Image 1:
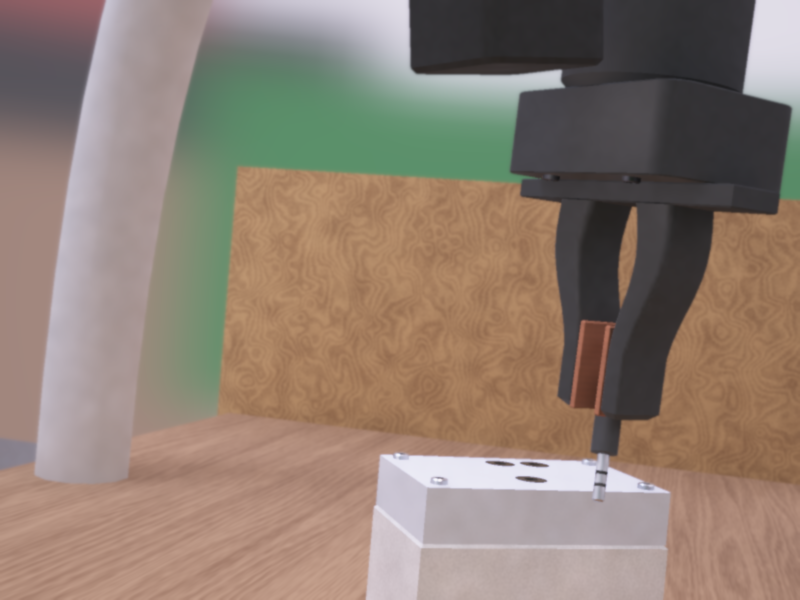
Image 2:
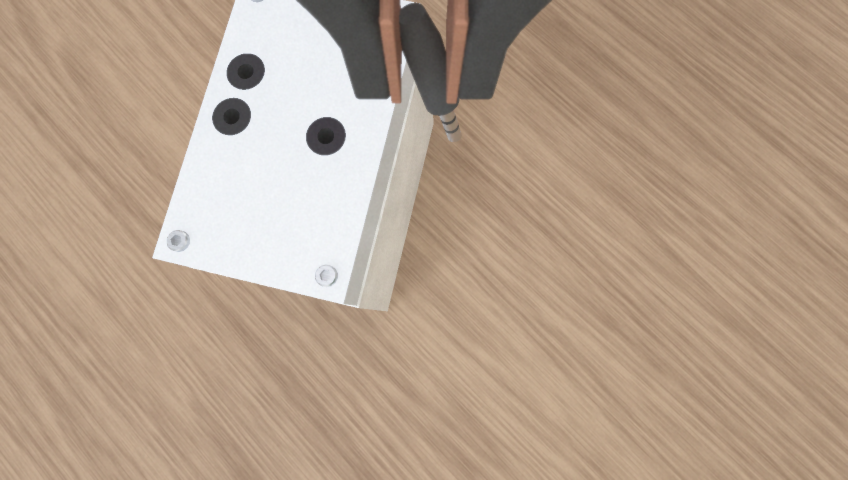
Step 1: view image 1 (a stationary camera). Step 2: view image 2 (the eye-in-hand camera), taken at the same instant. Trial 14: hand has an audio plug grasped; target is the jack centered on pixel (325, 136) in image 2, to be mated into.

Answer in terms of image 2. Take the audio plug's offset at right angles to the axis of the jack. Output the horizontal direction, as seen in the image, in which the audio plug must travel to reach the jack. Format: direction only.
left
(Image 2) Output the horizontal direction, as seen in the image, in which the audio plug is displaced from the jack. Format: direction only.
right
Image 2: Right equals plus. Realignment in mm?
-30.4 mm
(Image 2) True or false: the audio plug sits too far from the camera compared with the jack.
False
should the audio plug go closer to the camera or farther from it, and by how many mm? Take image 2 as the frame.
farther from the camera, 11.3 mm
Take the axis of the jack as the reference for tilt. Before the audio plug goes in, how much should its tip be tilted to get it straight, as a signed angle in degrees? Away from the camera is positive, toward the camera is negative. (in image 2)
+17°
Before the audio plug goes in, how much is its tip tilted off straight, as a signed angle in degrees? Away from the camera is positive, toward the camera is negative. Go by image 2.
-17°
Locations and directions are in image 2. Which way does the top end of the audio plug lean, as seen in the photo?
Left
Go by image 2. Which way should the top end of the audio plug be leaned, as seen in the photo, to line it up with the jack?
Right
